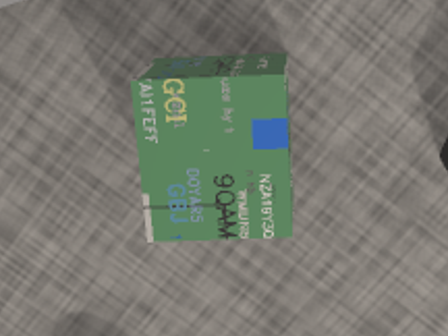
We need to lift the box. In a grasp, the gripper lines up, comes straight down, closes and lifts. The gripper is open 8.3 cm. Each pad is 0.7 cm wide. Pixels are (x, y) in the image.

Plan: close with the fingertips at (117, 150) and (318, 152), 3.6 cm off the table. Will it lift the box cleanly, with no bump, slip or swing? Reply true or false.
true
